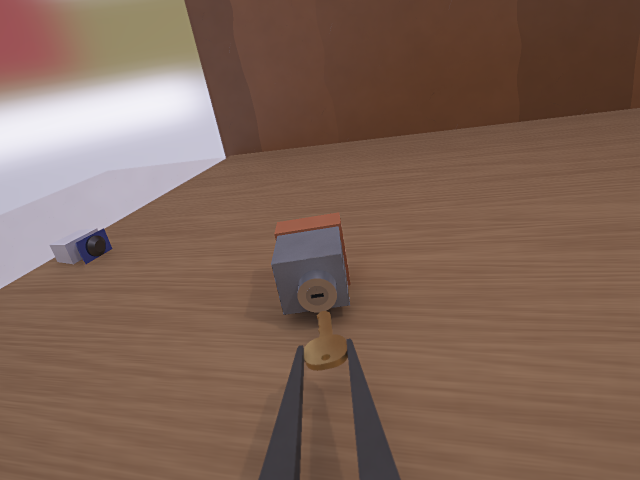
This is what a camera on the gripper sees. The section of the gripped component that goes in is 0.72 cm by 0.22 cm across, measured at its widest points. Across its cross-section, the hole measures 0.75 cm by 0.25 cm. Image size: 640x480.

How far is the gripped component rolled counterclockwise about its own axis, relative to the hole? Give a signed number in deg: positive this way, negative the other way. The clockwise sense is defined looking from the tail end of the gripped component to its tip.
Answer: 4

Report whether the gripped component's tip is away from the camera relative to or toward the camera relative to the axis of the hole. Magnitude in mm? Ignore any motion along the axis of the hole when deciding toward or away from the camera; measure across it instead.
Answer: 5 mm toward

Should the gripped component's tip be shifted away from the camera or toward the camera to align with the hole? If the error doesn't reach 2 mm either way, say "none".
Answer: away

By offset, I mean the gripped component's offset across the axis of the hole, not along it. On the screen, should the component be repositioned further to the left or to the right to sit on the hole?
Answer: It should be repositioned further to the left.

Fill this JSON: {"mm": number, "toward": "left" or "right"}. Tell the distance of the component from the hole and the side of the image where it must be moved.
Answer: {"mm": 3, "toward": "left"}

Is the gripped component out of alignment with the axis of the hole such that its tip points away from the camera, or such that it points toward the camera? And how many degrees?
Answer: 2° away

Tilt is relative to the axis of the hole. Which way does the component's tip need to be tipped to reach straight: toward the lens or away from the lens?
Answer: Toward the lens, by 2°.
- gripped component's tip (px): (323, 312)
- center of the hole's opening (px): (317, 295)
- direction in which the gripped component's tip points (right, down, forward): [-0.03, -0.37, 0.93]
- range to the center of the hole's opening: 24.1 cm
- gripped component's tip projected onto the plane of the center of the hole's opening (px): (322, 287)
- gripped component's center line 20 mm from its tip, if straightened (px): (323, 336)
